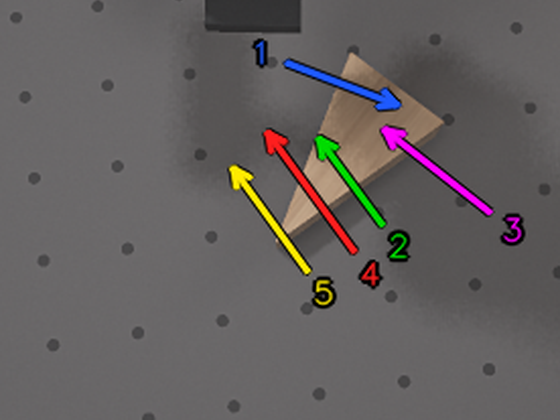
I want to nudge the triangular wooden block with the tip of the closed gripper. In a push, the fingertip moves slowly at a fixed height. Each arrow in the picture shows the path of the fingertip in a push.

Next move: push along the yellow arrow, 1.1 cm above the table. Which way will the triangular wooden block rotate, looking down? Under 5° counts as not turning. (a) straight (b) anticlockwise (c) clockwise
c
